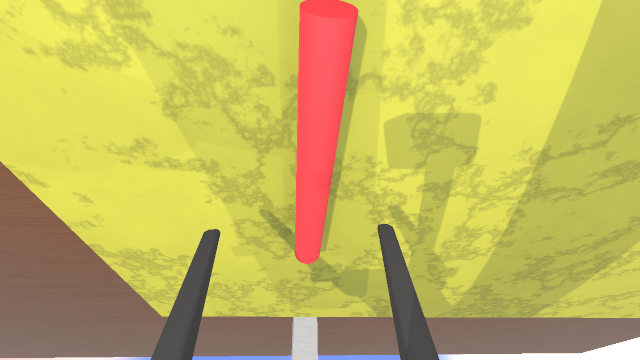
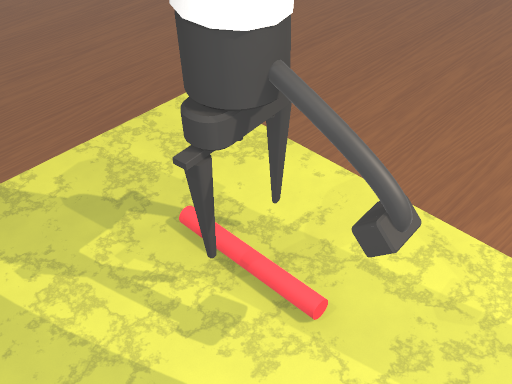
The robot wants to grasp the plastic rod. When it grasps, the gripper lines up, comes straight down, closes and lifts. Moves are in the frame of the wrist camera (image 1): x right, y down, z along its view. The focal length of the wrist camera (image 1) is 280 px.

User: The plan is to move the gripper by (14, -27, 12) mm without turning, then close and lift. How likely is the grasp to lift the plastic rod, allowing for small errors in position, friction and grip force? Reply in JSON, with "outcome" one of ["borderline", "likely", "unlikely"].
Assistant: {"outcome": "likely"}
